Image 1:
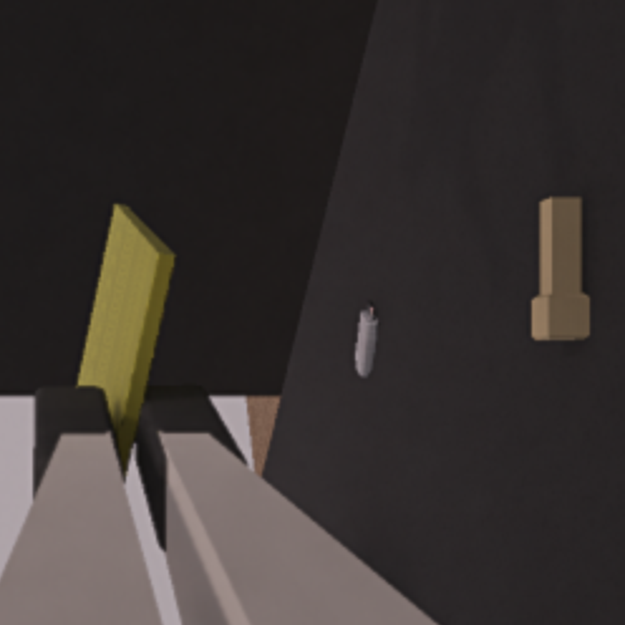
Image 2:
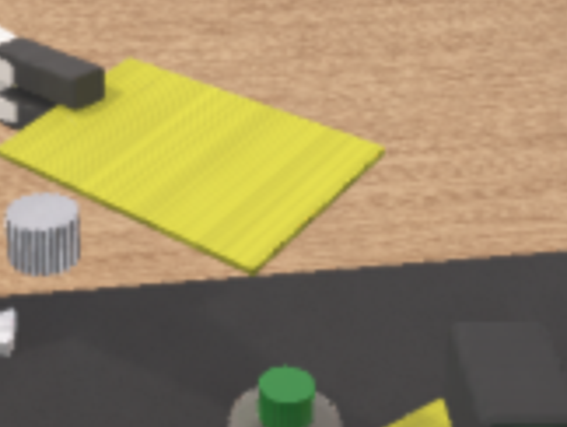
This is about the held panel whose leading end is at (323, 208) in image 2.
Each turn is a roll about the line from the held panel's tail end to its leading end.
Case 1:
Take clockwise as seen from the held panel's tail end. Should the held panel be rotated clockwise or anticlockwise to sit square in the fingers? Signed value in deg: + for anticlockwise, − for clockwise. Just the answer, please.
12
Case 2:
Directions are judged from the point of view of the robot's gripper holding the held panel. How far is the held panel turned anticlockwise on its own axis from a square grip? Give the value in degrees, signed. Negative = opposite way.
-12
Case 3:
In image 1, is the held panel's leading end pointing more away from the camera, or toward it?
Away
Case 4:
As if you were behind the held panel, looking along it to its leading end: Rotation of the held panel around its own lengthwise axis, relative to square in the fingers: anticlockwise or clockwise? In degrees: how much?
12 deg clockwise
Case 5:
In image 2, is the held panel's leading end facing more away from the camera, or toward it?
Toward
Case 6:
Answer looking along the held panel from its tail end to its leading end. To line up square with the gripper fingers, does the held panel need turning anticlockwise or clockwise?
Anticlockwise
